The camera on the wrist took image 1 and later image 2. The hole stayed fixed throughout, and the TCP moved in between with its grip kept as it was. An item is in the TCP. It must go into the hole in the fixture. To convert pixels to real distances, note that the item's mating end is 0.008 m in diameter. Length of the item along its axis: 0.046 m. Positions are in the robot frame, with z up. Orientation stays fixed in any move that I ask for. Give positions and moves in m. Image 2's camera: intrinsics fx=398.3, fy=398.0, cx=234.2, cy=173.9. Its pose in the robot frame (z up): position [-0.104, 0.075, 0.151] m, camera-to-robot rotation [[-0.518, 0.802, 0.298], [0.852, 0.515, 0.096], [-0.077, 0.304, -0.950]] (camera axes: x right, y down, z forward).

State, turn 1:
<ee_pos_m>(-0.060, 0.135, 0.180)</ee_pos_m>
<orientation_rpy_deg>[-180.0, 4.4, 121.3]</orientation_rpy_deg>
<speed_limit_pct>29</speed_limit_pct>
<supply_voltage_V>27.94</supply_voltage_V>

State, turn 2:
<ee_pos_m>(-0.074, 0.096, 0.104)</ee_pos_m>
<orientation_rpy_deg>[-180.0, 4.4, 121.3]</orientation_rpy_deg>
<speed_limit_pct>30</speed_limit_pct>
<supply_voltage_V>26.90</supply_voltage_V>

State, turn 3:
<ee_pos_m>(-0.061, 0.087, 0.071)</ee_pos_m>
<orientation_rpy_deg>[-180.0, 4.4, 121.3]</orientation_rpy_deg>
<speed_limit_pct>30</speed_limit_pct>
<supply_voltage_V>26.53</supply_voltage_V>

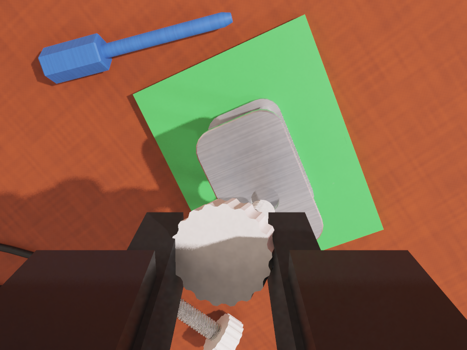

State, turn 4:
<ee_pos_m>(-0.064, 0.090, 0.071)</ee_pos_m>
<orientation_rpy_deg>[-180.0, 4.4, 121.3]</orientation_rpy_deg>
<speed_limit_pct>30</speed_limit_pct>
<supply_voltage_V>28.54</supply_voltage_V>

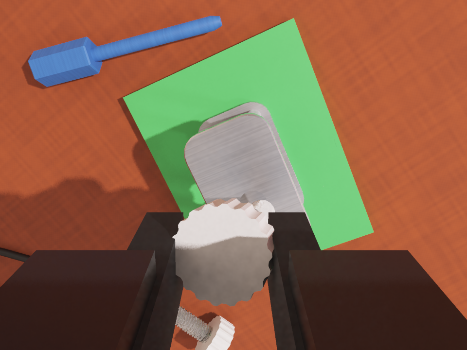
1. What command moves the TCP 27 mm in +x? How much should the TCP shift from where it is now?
(0.027, 0.000, 0.000)
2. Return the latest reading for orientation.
[-180.0, 4.4, 121.3]
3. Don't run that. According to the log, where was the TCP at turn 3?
(-0.061, 0.087, 0.071)
